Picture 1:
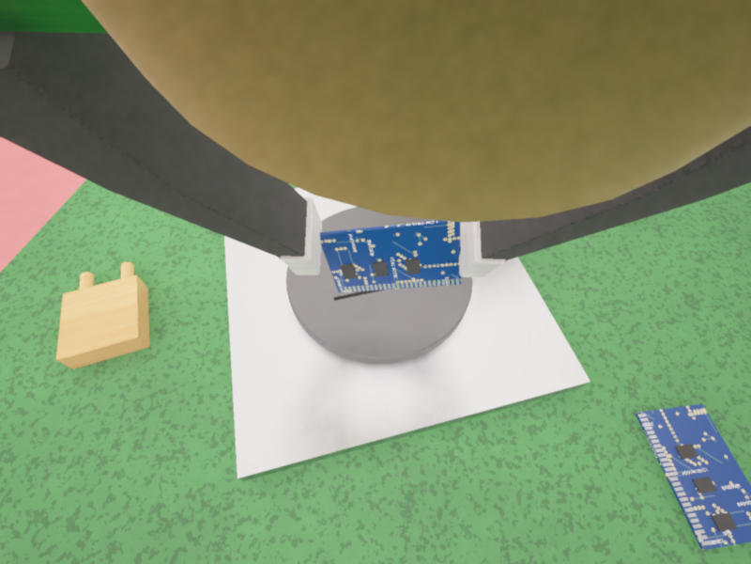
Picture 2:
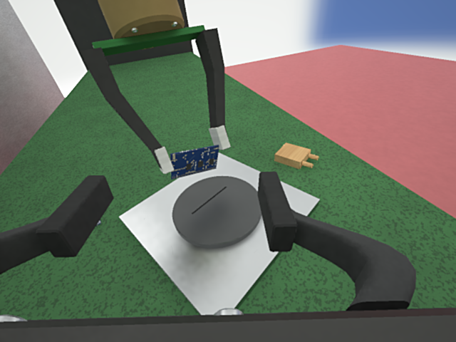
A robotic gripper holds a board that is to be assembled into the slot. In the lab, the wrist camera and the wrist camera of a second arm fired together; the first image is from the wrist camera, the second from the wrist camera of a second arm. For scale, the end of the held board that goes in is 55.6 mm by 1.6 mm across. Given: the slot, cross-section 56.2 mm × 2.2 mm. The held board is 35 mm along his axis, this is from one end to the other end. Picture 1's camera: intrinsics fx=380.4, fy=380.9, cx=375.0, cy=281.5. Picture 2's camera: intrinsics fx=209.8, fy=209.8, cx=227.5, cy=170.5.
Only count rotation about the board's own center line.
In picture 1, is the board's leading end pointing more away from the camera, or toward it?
away
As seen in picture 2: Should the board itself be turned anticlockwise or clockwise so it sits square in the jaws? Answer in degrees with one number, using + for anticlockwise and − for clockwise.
3
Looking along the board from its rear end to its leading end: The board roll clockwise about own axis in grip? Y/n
yes
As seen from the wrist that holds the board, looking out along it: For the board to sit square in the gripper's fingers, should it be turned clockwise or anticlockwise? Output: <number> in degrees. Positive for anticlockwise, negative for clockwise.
3
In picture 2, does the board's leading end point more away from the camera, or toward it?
away
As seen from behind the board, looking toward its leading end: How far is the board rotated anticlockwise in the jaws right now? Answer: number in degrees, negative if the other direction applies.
-3
